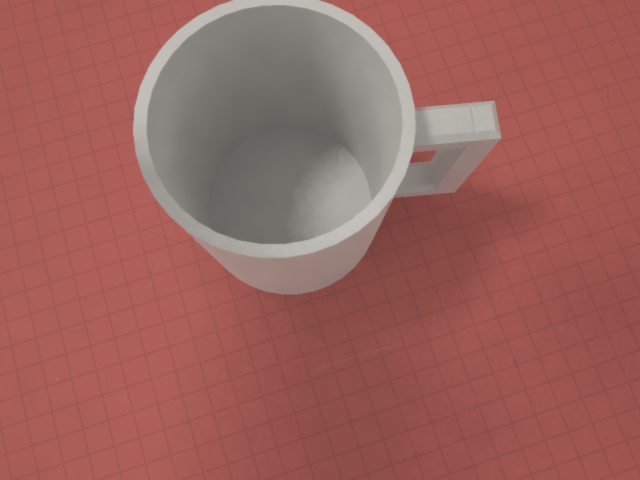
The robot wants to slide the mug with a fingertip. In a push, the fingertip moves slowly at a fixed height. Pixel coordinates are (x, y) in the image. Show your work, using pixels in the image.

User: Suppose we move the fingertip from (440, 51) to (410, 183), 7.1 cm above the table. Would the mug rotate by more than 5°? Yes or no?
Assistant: Center of mass: (302, 176)
Looking along the push, its line passes 3.5 cm left of the center of mass.
Pushing on the left turns it clockwise.
Answer: Yes
